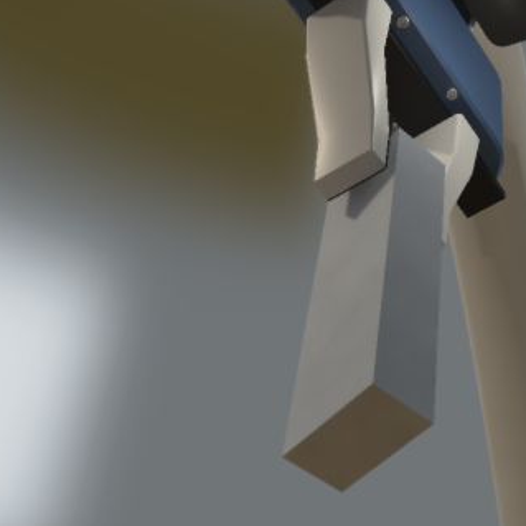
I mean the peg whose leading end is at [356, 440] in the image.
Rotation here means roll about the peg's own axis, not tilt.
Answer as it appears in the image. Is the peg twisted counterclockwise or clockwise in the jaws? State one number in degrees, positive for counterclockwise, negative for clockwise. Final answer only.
14.4
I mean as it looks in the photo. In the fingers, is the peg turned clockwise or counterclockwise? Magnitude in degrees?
counterclockwise, 14.4 degrees
